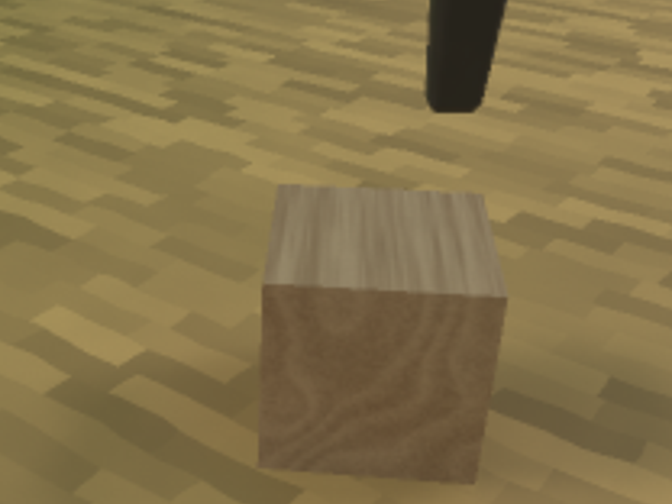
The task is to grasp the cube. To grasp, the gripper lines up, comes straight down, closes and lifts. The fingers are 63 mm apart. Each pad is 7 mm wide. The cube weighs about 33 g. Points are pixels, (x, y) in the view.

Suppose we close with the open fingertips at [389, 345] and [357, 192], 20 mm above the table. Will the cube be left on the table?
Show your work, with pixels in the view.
Way in: a finger hits the cube at [393, 267].
Answer: Yes.
